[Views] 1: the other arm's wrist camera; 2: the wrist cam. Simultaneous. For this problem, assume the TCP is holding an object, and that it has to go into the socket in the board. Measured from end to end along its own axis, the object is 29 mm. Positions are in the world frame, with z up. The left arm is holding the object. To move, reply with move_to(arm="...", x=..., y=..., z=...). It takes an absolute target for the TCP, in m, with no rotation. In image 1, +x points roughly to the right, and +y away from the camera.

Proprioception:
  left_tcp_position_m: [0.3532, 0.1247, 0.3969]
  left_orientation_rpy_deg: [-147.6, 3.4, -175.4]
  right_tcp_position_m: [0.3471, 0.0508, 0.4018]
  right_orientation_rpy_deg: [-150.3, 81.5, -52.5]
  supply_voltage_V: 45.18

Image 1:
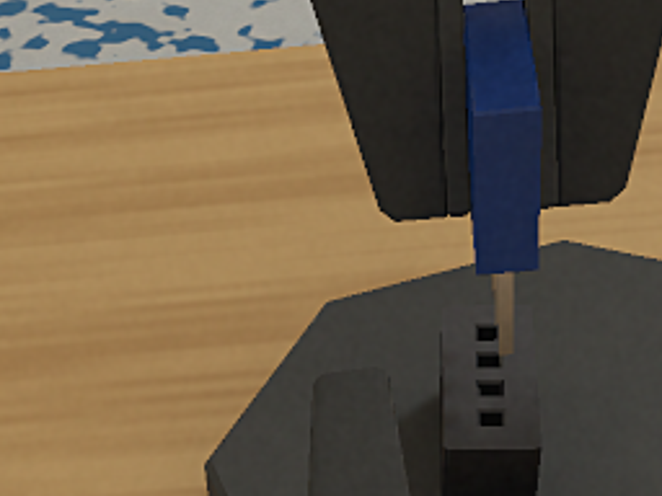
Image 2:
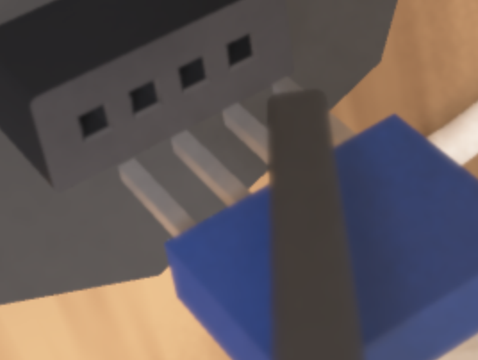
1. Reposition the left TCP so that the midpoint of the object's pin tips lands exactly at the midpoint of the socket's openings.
move_to(arm="left", x=0.3524, y=0.1235, z=0.3889)
